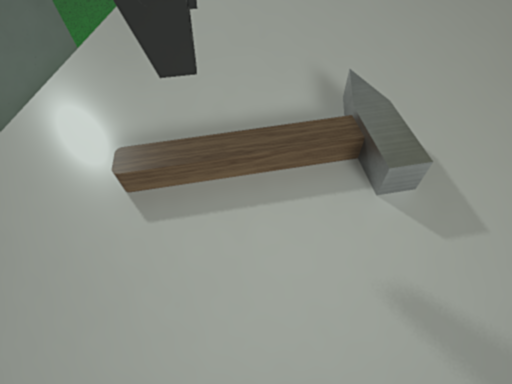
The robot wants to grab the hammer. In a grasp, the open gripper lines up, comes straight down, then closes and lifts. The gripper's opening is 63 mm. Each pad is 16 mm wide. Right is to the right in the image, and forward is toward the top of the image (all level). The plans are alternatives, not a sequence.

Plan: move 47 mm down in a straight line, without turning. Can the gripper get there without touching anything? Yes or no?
Yes

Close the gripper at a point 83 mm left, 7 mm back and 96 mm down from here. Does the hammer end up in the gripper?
No
